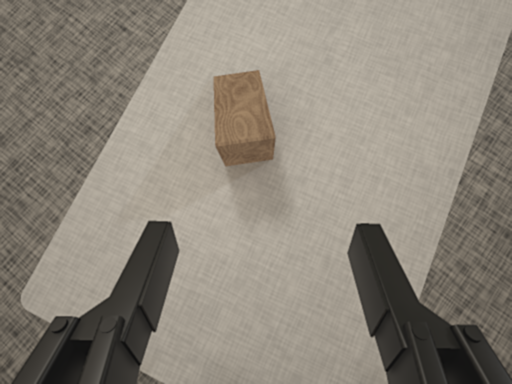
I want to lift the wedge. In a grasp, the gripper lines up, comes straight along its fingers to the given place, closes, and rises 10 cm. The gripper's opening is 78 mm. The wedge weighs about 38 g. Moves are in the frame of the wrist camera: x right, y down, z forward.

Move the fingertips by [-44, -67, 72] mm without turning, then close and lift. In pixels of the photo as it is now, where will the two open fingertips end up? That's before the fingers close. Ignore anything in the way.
[141, 125] and [252, 125]

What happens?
A finger hits the wedge on the way in.

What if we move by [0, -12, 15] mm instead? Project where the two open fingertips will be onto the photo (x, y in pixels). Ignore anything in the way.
[184, 208] and [341, 209]

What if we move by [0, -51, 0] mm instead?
[176, 122] and [352, 122]

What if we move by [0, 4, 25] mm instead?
[189, 236] and [335, 238]

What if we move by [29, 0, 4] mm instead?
[241, 235] and [412, 237]

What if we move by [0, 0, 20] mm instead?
[186, 230] and [338, 232]

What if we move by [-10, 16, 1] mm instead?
[153, 272] and [327, 275]

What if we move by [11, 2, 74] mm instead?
[220, 222] and [330, 224]
